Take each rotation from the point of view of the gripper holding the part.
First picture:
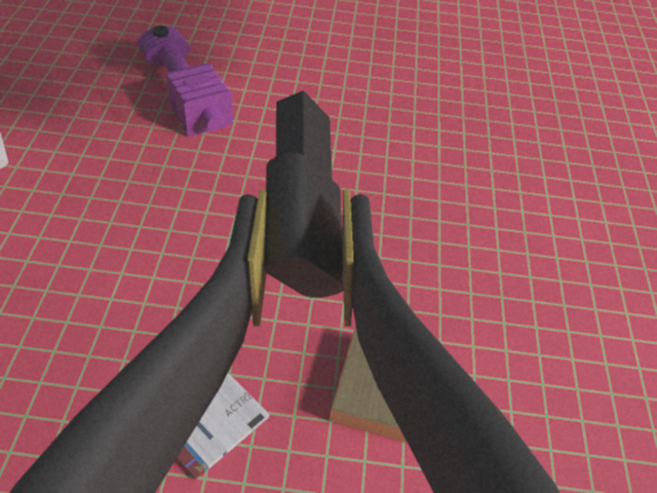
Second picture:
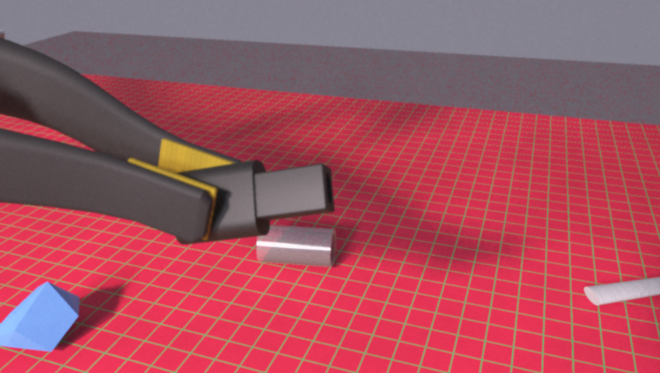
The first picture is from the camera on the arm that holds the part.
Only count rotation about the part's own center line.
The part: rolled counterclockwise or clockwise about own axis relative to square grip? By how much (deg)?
Counterclockwise, 31 degrees

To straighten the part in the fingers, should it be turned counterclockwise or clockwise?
Clockwise
